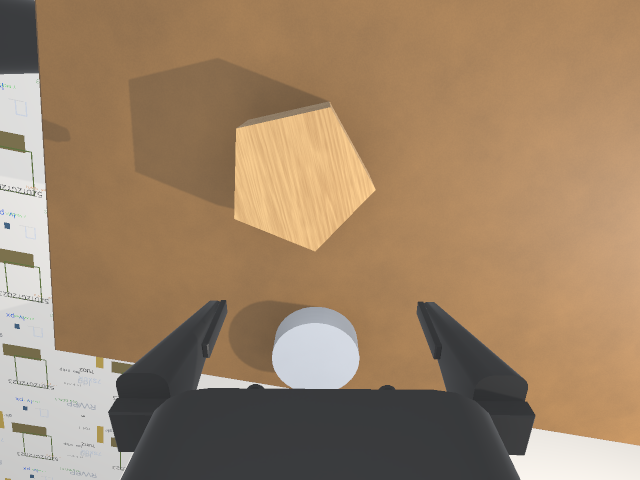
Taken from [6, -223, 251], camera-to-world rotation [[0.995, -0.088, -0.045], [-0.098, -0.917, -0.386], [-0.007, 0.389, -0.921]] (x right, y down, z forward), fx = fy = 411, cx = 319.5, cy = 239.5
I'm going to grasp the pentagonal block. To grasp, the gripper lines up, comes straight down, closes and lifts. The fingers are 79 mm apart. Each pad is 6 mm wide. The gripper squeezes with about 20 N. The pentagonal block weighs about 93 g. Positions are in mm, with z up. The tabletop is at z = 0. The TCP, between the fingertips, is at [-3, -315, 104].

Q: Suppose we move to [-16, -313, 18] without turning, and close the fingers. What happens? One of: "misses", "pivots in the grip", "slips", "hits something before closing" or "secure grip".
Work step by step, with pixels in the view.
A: Open fingertips: [236, 228] and [366, 229]
Their height above the table: 18 mm
Way in: clear.
The fingers overlap it by 19 mm from their tips.
They meet a corner or a slope.
That's too steep for friction to hold.
Answer: slips

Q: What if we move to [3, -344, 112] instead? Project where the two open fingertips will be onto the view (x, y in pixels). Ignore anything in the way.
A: [250, 374] and [436, 375]

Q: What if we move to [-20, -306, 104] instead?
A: [182, 291] and [375, 293]
